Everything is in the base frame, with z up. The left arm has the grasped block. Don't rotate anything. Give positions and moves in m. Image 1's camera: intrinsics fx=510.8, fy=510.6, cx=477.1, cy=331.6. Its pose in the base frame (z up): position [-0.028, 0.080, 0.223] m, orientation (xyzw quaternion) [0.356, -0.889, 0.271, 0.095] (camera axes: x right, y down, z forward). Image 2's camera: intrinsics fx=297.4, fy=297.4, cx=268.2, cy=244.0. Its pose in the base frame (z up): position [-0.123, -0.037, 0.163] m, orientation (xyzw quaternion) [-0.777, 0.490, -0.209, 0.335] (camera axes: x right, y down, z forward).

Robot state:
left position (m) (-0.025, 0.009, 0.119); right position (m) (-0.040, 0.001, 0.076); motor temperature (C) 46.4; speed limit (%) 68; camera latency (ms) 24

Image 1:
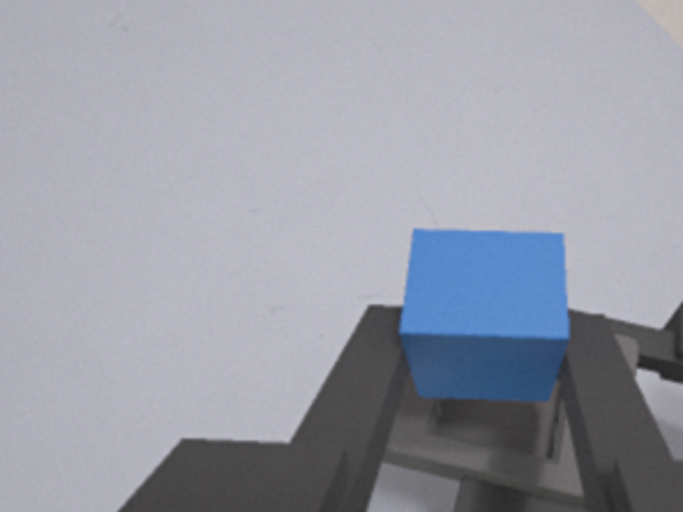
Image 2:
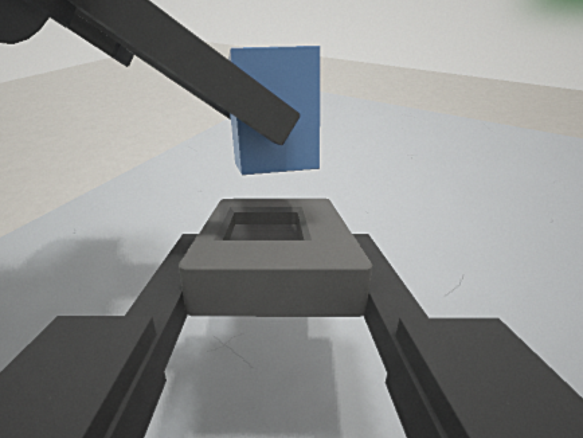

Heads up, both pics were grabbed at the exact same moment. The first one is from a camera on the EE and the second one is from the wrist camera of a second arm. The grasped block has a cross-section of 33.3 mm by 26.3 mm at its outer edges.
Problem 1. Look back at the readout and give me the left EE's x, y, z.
(-0.025, 0.009, 0.119)
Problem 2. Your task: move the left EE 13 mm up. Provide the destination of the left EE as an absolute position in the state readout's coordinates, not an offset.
(-0.025, 0.009, 0.132)
